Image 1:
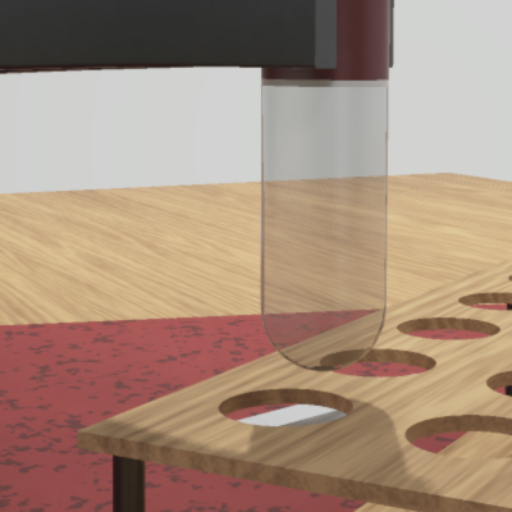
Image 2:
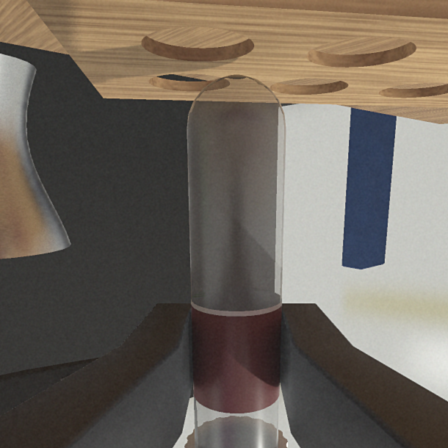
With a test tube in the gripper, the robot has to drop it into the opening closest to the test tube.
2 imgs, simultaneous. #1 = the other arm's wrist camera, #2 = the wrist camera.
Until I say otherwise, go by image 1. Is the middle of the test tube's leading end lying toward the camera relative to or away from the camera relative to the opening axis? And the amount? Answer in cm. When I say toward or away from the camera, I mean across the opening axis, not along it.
away, 0.6 cm
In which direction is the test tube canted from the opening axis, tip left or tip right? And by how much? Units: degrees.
0°
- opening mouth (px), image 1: (286, 406)
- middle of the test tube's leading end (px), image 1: (323, 368)
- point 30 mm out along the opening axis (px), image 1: (287, 226)
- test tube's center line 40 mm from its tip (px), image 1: (324, 133)
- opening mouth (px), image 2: (198, 46)
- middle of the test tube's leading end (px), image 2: (236, 77)
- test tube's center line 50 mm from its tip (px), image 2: (236, 305)
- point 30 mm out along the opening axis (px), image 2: (201, 200)
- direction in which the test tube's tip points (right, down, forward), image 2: [0.00, -0.97, -0.23]
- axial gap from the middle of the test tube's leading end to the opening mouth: 0.5 cm
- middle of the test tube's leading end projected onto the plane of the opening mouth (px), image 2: (236, 51)
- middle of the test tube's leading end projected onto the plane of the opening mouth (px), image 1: (323, 396)
